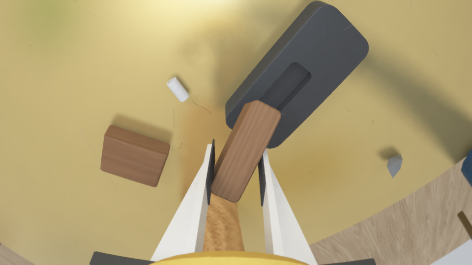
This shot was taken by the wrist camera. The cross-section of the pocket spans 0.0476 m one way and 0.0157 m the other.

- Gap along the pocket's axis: 12.2 mm
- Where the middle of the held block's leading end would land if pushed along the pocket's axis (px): (238, 130)
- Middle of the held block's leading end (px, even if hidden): (239, 143)

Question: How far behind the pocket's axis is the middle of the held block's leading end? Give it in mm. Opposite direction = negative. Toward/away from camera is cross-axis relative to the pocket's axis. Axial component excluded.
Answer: 16.3

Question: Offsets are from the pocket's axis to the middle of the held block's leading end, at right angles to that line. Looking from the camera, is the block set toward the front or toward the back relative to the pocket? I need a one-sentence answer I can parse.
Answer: It is set toward the back.
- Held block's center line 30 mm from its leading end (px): (244, 151)

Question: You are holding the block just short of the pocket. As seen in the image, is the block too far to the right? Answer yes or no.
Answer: No
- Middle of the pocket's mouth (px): (276, 98)
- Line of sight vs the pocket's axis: 31°
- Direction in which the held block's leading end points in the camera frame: [-0.06, -0.08, 1.00]

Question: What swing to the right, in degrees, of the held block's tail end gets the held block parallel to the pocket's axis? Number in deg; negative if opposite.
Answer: -8
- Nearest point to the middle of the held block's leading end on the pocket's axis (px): (281, 109)

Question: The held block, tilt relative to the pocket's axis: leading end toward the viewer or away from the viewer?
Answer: Away

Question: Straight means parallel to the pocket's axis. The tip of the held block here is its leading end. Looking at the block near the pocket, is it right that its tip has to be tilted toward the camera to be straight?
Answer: Yes

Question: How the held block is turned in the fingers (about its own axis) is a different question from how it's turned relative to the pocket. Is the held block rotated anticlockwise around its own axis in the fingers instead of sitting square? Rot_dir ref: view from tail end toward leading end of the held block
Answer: No

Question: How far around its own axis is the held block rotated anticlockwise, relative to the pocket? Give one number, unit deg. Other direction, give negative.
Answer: 8
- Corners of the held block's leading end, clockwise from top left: (246, 103), (266, 113), (232, 182), (212, 172)
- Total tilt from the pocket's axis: 32°
